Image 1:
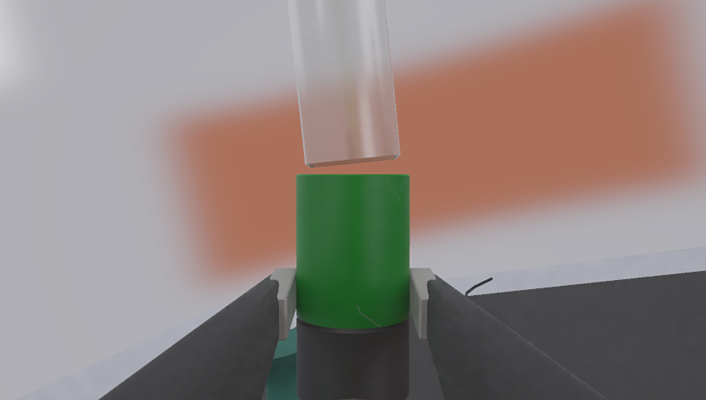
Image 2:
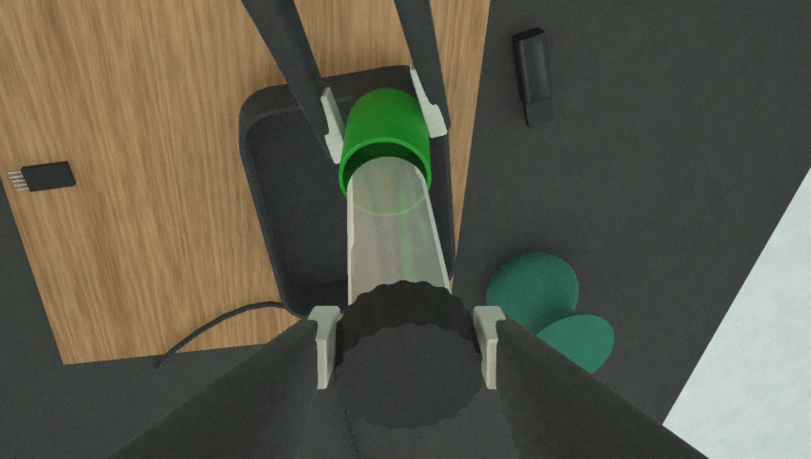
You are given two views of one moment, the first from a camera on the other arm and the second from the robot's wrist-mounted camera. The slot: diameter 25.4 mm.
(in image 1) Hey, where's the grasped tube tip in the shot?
[353, 163]
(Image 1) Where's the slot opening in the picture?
[352, 174]
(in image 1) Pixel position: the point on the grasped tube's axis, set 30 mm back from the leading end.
[340, 40]
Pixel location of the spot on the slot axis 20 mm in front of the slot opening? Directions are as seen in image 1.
[352, 91]
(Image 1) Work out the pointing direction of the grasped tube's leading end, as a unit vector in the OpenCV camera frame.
[0.10, 0.99, 0.07]
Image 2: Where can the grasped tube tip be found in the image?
[386, 190]
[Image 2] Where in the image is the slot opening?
[384, 179]
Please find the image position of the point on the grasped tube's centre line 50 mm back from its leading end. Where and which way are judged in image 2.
[400, 299]
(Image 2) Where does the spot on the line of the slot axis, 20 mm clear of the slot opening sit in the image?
[382, 218]
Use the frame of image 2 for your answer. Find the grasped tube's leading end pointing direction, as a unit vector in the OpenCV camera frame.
[-0.09, -0.55, 0.83]
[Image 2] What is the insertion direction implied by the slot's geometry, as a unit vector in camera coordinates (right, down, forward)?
[0.00, -0.60, 0.80]
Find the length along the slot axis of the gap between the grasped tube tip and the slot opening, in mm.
3 mm
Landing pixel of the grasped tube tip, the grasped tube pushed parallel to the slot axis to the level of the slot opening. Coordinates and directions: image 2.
[387, 186]
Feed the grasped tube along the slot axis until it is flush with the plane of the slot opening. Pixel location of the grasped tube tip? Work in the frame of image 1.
[353, 174]
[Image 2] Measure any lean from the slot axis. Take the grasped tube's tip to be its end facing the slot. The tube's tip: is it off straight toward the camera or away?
Away, by 4°.
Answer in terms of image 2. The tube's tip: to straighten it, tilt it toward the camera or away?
Toward, by 4°.
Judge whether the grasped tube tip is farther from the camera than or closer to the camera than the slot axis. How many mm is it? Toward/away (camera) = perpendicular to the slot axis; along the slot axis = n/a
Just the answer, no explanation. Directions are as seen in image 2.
farther, 2 mm
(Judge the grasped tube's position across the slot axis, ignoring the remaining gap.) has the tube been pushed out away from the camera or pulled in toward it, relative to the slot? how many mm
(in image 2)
pushed out away from the camera, 2 mm
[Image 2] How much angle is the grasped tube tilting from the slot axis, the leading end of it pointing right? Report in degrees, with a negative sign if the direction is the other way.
-5
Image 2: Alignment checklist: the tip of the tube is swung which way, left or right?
left
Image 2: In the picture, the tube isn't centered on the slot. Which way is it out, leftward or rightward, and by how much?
Rightward, 1 mm
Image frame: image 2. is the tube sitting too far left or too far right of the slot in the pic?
too far right
